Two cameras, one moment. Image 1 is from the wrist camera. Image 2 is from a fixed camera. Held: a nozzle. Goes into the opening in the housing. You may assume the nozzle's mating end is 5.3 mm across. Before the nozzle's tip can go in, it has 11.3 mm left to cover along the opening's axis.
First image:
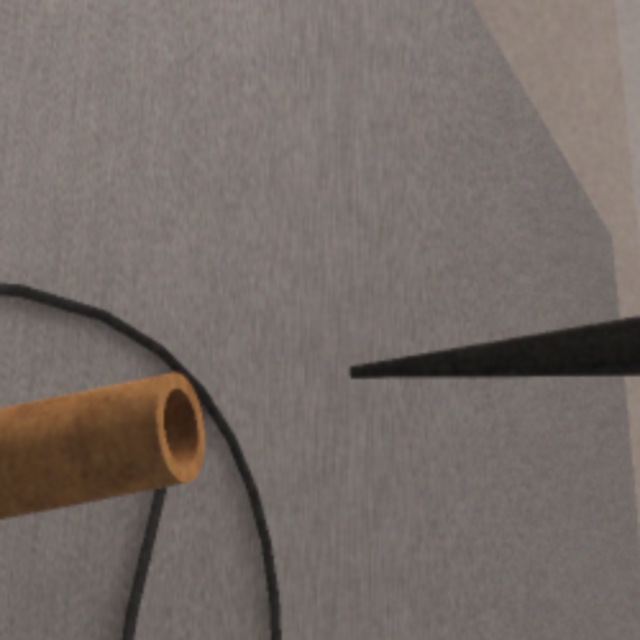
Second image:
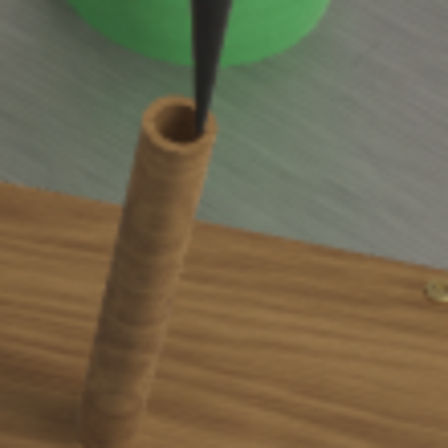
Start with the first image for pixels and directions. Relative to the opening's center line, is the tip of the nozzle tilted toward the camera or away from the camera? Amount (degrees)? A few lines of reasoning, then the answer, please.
If it were straight, the nozzle would be seen about 71° from end-on
It's seen about 75° from end-on
Its tail end leans 75 - 71 = 4° away from the camera, so its tip points toward the camera
Answer: toward, 4°
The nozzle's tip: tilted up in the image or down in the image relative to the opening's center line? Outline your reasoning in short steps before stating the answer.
Tip at [351, 372]
20 mm back along its center line: [577, 351]
If it were straight, that would be at [571, 327]
The difference has a component of 24.4 px down in the image
At about 11.78 px/mm, that's 24.4 / 11.78 = 2.1 mm
Its tail end leans asin(2.1 / 20) = 6° that way, so its tip points up in the image
Answer: up
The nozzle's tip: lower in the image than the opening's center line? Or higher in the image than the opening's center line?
higher
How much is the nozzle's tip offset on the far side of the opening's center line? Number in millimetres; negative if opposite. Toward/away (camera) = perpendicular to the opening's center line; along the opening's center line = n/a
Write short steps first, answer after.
The first image: tip at [351, 372], opening at [181, 427]
The second image: tip at [200, 129], opening at [179, 123]
Let g be the gap along the axis, d the offset away from the first image's camera, and s the offset downward in the first image
s ≈ -1.7 mm
In the first image it looks 14.7 mm out along the axis: 0.91 g + 0.41 d = 14.7
In the second image it looks -0.1 mm out along the axis: 0.68 g - 0.73 d - 0.04 s = -0.1
Solving: g = 11.3 mm, d = 10.8 mm
Answer: 10.8
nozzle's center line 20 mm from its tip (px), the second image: [210, 12]
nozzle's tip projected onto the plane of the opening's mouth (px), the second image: [184, 193]
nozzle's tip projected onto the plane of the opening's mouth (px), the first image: [229, 396]
